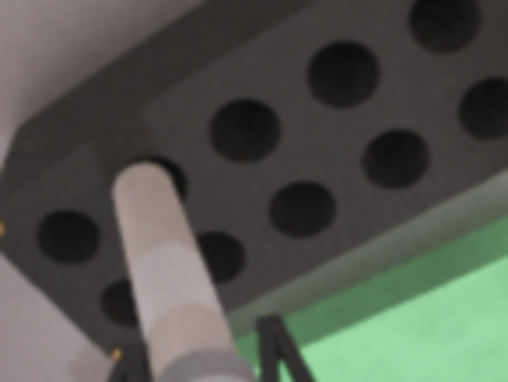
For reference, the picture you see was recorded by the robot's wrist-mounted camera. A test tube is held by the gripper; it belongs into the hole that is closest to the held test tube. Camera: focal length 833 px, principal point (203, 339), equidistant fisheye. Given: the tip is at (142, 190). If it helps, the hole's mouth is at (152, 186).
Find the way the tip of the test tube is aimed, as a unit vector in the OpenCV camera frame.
[-0.18, -0.53, 0.83]

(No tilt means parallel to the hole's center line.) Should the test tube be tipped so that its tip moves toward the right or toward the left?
Its tip should move toward the right.

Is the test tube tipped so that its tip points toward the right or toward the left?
Its tip points toward the left.

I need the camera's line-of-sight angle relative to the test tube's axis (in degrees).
23°

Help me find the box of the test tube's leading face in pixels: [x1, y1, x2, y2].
[116, 165, 168, 214]

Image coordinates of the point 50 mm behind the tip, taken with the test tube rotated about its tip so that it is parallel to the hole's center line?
(133, 294)

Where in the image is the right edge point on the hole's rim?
(188, 189)

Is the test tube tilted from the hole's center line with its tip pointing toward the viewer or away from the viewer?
Away

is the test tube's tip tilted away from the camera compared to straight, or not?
yes

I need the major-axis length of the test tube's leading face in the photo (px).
53 px

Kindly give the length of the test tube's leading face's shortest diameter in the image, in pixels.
48 px

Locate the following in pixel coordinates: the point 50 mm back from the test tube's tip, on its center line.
(165, 265)

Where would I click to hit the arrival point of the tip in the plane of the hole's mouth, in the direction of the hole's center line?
(143, 186)

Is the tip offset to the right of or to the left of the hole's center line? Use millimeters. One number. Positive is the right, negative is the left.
-2.9

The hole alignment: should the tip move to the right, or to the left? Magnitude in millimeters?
Right, 2.9 mm
